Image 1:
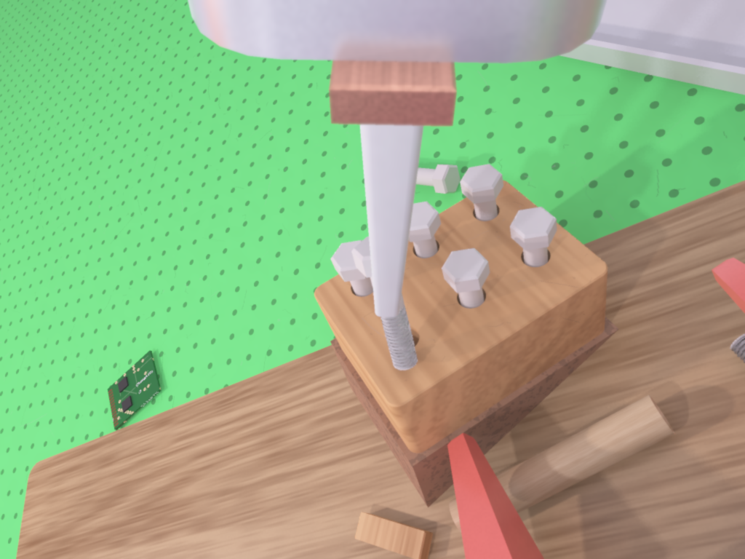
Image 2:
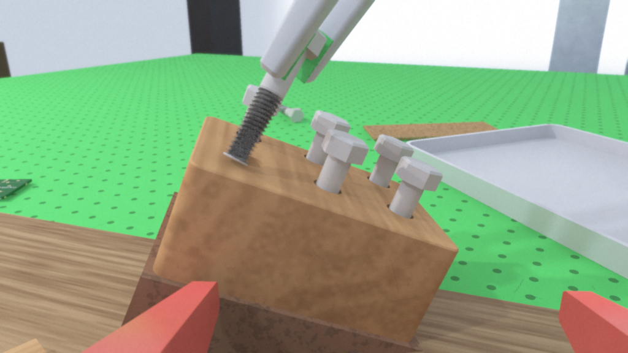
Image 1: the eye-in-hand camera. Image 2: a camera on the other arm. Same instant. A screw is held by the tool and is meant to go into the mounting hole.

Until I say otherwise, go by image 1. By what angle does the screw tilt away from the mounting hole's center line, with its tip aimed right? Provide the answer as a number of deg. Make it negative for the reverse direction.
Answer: -6
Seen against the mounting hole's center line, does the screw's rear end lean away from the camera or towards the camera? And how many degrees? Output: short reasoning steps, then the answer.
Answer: If it were straight, the screw would be seen about 33° from end-on
It's seen about 51° from end-on
Its rear end leans 51 - 33 = 18° away from the camera, so its tip points towards the camera
Final answer: Away, 18°
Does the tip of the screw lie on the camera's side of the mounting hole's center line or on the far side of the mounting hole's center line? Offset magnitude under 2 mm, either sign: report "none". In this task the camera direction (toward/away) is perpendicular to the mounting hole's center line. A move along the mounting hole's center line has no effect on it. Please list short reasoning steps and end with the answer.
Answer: Image 1: tip at [405, 362], mounting hole at [404, 338]
Image 2: tip at [234, 160], mounting hole at [249, 160]
Let g be the gap along the axis, d the offset away from image 1's camera, and s the offset to the right in image 1
s ≈ -2.5 mm
In image 1 it looks -7.0 mm out along the axis: 0.58 g + 0.82 d + 0.01 s = -7.0
In image 2 it looks -1.3 mm out along the axis: 0.96 g + 0.28 d - 0.04 s = -1.3
Solving: g = 1.3 mm, d = -9.4 mm
Final answer: Camera's side
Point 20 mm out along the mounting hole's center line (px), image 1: [391, 302]
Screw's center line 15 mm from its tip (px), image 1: [395, 324]
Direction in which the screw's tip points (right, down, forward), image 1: [0.22, 0.82, 0.52]
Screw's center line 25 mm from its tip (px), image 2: [276, 82]
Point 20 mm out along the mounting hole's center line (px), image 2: [272, 98]
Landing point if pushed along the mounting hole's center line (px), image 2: [233, 164]
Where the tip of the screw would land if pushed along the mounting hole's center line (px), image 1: [406, 364]
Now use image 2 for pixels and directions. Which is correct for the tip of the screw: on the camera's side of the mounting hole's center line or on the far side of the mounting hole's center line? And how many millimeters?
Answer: Camera's side, 9.0 mm
